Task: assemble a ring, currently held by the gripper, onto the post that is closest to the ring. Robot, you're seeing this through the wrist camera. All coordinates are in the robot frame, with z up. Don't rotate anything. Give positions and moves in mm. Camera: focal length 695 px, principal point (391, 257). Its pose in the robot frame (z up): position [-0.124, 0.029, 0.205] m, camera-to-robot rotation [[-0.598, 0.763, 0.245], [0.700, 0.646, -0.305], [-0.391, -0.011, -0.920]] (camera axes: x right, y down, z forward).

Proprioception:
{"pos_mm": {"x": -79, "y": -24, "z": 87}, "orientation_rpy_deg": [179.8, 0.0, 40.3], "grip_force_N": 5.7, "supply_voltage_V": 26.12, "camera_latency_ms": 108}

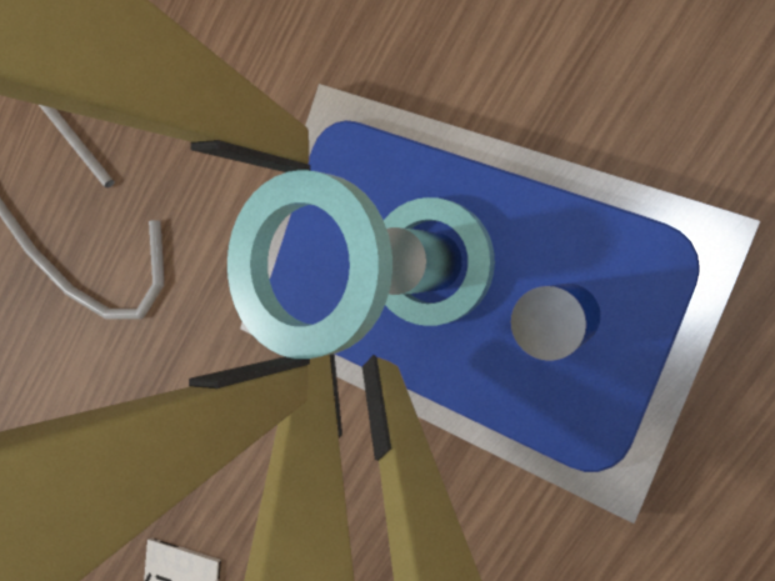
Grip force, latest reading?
5.7 N
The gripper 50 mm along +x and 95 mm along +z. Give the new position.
{"x": -29, "y": -24, "z": 182}
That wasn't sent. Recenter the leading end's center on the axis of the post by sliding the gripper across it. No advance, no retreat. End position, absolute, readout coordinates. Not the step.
{"x": -80, "y": -24, "z": 87}
